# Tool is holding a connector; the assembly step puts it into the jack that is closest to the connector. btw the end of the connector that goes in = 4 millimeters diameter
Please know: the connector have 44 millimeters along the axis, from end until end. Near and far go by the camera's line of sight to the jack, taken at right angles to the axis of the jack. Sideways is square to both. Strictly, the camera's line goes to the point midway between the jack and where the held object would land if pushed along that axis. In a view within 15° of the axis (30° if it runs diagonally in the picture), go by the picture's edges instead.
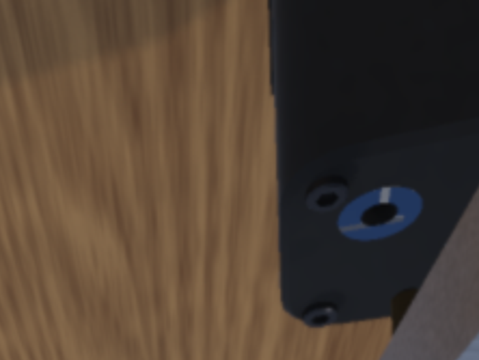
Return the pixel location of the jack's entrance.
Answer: [379, 214]

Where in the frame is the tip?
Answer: [408, 295]

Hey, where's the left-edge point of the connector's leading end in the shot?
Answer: [395, 297]

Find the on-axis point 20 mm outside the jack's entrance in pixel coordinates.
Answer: [388, 352]

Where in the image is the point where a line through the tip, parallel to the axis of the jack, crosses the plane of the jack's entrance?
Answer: [402, 210]
